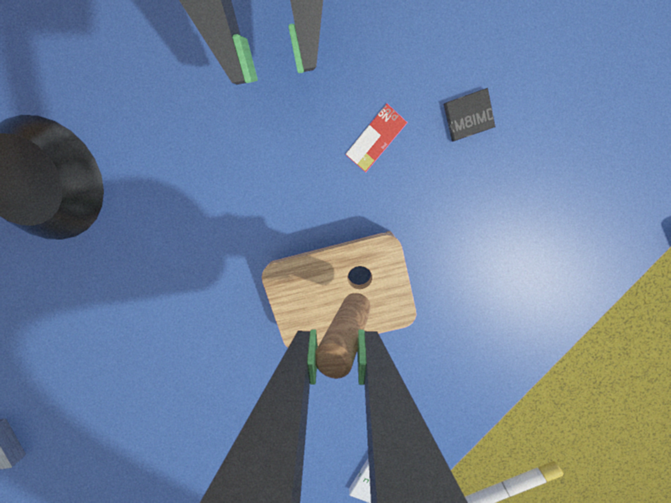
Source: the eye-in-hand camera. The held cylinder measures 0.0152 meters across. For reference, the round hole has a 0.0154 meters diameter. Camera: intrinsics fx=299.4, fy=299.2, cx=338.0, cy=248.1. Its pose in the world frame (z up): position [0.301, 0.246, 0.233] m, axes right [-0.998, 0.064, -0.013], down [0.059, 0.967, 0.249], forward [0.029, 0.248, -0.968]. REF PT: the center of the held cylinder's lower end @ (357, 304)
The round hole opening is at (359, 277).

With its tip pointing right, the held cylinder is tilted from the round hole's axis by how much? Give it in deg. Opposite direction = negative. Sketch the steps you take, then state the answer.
Tip at (357, 304)
50 mm back along its center line: (333, 359)
If it were straight, that would be at (363, 361)
The difference has a component of 29.6 px left
At about 2.62 px/mm, that's 29.6 / 2.62 = 11.3 mm
Its back end leans asin(11.3 / 50) = 13° that way, so its tip points right
Final answer: 13
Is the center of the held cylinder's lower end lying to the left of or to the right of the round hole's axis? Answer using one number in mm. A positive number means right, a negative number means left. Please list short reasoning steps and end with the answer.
Tip at (357, 304), round hole at (359, 277)
Gap along the axis ≈ 24.1 mm
Pushed straight in, it lands at (355, 287)
Its miss has a component of 5.6 px left
Scale that way ≈ 1.63 px/mm
Offset = 5.6 / 1.63 = 3.4 mm
Final answer: -3.4
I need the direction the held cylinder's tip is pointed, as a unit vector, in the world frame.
[-0.23, 0.01, -0.97]
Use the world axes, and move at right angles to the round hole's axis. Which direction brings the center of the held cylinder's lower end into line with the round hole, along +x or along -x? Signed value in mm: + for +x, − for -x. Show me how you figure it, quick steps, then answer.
Move right ≈ 3.5 mm, along [-1.00, -0.08, 0.00]
Move to the far side ≈ -6.1 mm, along [-0.08, 1.00, 0.00]
x: 3.5 × -1.0 + -6.1 × -0.08 = -3.0 mm
Final answer: -3.0
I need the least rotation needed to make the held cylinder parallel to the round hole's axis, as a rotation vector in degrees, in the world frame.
[-1, -13, 0]
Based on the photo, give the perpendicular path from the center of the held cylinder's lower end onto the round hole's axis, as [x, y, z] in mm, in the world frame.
[-3.0, -6.4, 0.0]
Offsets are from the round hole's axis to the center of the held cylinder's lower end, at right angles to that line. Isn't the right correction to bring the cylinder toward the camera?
Yes
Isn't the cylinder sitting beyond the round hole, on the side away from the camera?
Yes
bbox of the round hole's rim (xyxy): [347, 265, 372, 289]
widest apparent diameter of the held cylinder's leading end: 21 px
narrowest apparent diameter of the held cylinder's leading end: 18 px
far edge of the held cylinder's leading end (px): (358, 314)
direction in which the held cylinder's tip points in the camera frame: [0.24, -0.24, 0.94]
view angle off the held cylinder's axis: 27°
